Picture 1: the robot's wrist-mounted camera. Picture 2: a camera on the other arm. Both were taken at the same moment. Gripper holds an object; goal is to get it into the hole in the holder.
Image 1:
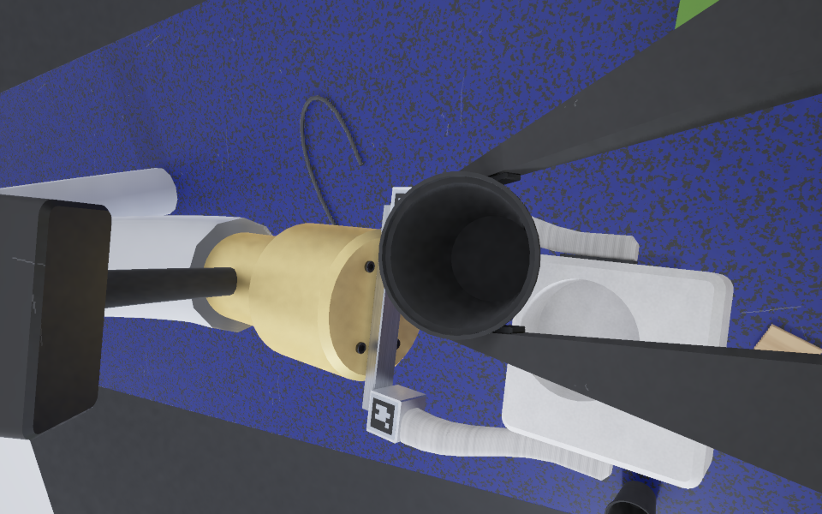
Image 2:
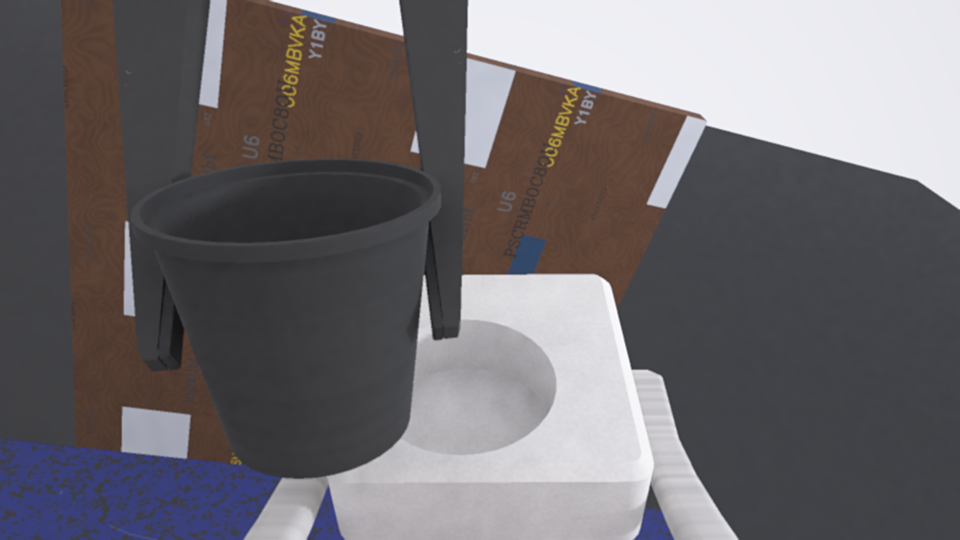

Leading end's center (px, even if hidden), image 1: (492, 258)
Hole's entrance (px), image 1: (575, 339)
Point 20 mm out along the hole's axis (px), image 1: (550, 345)
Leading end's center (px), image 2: (321, 419)
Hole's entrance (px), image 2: (463, 379)
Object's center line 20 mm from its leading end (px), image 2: (307, 306)
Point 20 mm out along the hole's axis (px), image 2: (460, 301)
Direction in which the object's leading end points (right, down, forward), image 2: [0.02, 0.92, 0.39]
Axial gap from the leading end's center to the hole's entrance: 15 mm
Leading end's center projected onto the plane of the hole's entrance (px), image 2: (334, 478)
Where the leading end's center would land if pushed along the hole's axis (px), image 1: (514, 260)
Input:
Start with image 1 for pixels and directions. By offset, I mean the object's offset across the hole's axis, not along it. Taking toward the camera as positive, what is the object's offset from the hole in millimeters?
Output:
-19 mm
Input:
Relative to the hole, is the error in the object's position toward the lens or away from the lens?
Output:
Away from the lens
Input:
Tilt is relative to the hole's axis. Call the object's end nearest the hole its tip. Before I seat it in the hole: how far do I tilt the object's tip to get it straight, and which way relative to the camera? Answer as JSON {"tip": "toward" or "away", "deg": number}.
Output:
{"tip": "toward", "deg": 13}
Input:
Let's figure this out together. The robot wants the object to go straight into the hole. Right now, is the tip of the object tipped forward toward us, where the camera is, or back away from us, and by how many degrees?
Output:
Back away from us, 13 degrees.
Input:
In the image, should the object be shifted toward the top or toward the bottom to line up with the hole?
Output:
Toward the bottom
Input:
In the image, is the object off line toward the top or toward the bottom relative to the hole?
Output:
Toward the top
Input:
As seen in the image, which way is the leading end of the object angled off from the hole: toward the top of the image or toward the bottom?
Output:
top
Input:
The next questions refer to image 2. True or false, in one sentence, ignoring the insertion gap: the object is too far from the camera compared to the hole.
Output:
False, it is not too far from the camera.
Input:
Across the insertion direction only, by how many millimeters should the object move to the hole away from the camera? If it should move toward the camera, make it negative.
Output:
+19 mm
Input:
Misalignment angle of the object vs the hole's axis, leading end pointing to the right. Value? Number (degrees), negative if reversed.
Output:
-2
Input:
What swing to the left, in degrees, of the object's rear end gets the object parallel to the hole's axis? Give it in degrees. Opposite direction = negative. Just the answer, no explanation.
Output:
2
